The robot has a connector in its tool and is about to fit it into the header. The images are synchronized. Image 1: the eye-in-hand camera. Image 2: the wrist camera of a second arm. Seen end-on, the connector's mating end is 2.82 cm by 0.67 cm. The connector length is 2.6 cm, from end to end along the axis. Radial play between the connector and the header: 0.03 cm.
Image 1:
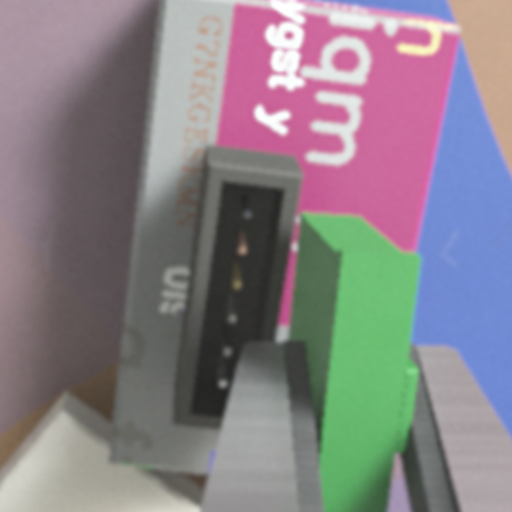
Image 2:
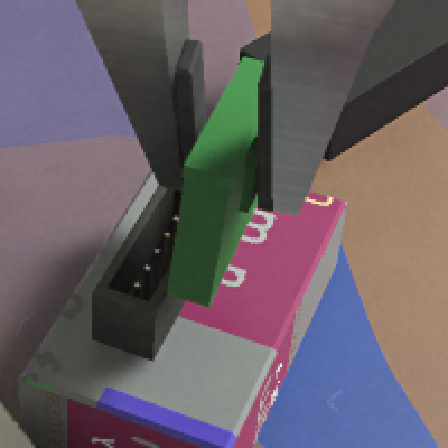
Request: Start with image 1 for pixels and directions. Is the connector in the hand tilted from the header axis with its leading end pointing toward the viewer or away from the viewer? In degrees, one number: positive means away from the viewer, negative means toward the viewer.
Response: 3.0
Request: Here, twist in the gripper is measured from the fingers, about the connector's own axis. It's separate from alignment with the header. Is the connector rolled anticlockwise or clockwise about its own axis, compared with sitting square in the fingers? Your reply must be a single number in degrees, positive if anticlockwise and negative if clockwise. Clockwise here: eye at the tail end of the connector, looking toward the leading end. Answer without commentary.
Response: -2.6
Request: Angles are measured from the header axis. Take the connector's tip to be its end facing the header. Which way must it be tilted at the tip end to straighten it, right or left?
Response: right
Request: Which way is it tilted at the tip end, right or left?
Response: left
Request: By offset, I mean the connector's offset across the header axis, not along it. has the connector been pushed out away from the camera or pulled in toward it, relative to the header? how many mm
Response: pushed out away from the camera, 4.8 mm
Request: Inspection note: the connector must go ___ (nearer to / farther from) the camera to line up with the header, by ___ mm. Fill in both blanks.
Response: Nearer to, 4.8 mm
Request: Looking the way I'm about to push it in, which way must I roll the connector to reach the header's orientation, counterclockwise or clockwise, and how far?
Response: Clockwise, 3.1°.
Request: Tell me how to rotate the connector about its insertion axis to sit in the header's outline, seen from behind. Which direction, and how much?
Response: Clockwise, 3.1 degrees
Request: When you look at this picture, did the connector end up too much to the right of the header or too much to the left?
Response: right
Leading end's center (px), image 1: (316, 335)
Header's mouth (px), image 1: (235, 305)
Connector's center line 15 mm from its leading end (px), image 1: (341, 375)
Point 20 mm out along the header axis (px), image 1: (244, 367)
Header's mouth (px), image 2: (162, 236)
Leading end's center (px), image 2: (215, 245)
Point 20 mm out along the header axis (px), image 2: (167, 143)
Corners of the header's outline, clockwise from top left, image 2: (175, 176), (214, 187), (149, 301), (106, 287)
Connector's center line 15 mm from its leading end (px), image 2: (228, 172)
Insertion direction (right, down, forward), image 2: [0.03, 0.73, 0.68]
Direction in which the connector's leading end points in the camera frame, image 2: [-0.04, 0.76, 0.65]
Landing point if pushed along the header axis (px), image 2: (213, 259)
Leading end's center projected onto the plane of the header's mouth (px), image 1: (313, 327)
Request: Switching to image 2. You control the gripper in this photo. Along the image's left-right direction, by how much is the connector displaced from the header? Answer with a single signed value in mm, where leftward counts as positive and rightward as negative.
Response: -8.5 mm
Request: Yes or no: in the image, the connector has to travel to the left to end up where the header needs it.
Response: Yes
